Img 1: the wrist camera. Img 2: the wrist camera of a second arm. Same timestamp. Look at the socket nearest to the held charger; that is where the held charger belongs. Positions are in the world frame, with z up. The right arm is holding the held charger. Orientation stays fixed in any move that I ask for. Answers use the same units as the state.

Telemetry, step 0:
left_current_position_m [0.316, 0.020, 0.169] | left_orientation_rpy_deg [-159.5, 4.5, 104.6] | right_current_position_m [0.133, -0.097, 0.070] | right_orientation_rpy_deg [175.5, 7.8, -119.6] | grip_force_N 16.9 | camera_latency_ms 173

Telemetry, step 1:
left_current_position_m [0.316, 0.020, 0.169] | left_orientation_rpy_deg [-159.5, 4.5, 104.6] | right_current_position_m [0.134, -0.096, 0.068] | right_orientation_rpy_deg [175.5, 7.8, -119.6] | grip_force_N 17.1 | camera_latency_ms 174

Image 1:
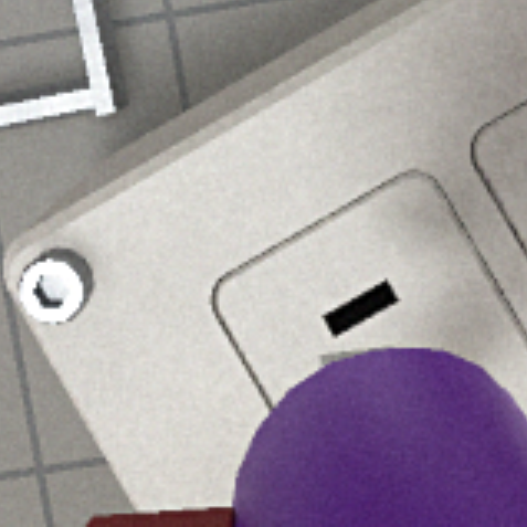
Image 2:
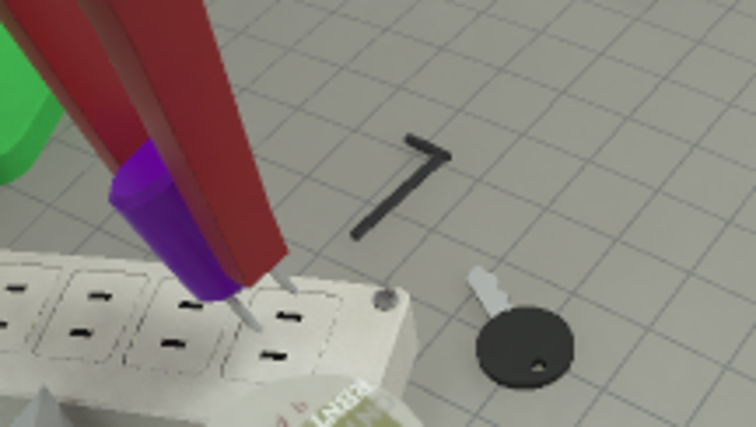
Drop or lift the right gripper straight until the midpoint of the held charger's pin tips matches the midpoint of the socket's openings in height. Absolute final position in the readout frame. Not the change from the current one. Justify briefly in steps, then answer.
Now at [0.134, -0.096, 0.068]
Move by [0.000, 0.000, -0.012]
x: 0.134 + 0.000 = 0.134
y: -0.096 + 0.000 = -0.096
z: 0.068 - 0.012 = 0.056
So: [0.134, -0.096, 0.056]
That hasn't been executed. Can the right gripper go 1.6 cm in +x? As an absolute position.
[0.150, -0.096, 0.068]
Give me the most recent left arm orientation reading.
[-159.5, 4.5, 104.6]
